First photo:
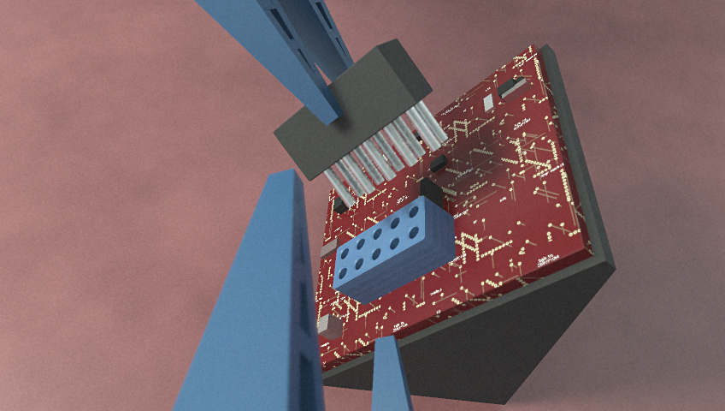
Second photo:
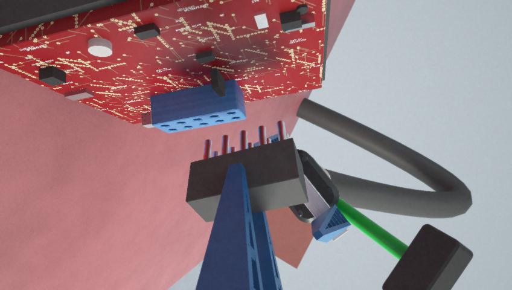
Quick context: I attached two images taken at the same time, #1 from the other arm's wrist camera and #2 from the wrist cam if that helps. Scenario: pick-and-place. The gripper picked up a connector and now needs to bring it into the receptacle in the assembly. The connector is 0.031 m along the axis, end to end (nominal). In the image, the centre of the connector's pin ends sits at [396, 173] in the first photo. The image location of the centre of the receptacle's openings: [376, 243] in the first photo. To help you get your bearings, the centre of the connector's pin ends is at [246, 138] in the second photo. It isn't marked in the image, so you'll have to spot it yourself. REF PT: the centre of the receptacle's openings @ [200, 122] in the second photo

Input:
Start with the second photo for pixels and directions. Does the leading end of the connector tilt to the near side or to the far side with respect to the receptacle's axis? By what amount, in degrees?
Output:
30 degrees to the far side
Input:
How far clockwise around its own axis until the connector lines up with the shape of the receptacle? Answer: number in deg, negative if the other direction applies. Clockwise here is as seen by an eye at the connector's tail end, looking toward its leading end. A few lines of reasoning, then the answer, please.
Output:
Across its leading end, its midline runs from [209, 148] to [286, 128]
Matched to the receptacle, that would run from [207, 146] to [287, 131]
So it's rolled about 5° counterclockwise
So: 5
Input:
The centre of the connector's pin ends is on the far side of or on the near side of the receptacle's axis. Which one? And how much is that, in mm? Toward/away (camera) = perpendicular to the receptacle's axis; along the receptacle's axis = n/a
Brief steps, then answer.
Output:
The second photo: leading end at [246, 138], receptacle at [200, 122]
The first photo: leading end at [396, 173], receptacle at [376, 243]
Let g be the gap along the axis, d the offset away from the second photo's camera, and s the offset to the right in the second photo
s ≈ 19.5 mm
In the second photo it looks 8.6 mm out along the axis: 0.96 g + 0.29 d - 0.02 s = 8.6
In the first photo it looks -20.3 mm across the axis (down is positive): 0.87 d - 0.5 s = -20.3
Solving: g = 13.0 mm, d = -12.1 mm
So: 12.1 mm to the near side
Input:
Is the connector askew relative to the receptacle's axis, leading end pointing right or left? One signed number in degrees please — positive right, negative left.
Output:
7
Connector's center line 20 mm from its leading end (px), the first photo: [355, 117]
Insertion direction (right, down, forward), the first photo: [0.73, 0.48, 0.48]
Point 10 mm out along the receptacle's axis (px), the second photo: [202, 143]
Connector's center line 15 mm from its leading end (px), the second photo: [247, 166]
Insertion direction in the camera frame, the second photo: [-0.13, -0.97, 0.20]
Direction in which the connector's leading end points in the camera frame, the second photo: [-0.04, -0.75, 0.66]
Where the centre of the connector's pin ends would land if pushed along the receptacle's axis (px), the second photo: [242, 109]
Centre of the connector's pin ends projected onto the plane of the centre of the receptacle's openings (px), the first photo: [427, 195]
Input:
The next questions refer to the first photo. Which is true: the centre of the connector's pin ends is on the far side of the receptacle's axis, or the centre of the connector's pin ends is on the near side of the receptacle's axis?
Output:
Near side
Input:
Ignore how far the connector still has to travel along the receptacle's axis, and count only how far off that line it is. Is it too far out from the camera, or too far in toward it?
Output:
Too far in toward the camera, 9.4 mm.
